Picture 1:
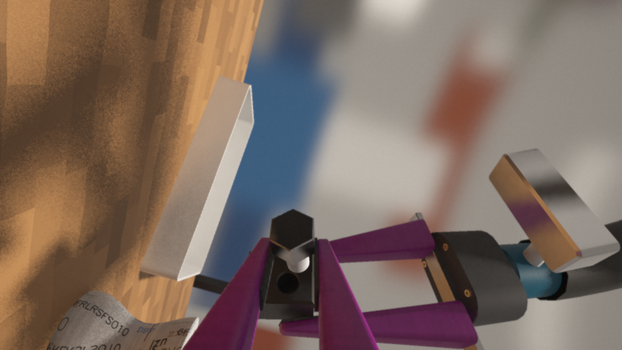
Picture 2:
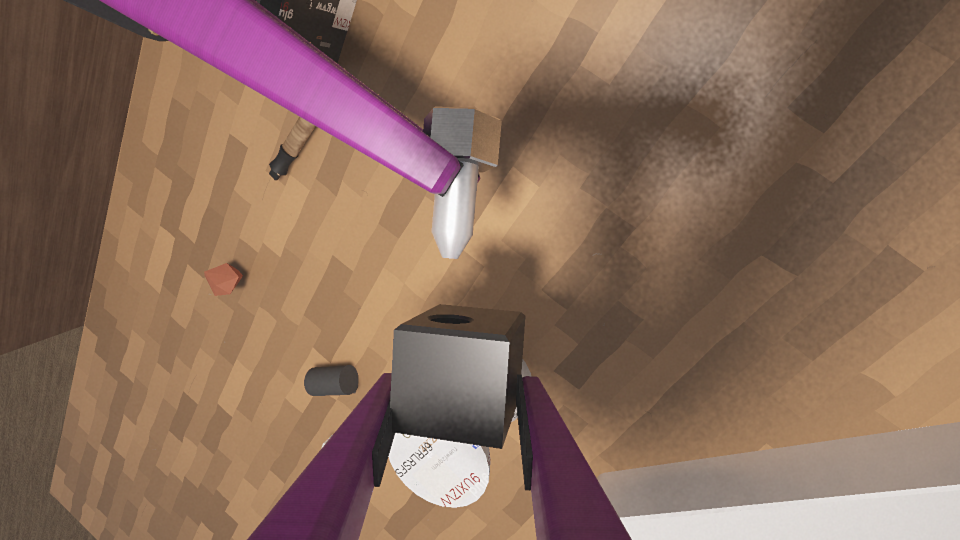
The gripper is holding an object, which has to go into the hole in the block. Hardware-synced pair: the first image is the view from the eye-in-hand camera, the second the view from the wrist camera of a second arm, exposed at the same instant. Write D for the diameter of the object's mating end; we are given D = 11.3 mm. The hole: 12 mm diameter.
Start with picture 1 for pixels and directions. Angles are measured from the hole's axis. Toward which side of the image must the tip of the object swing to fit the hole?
Left
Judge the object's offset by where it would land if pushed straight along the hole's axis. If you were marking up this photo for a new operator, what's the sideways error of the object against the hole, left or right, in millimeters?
Right, 7 mm
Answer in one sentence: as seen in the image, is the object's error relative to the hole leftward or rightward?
Its error is rightward.
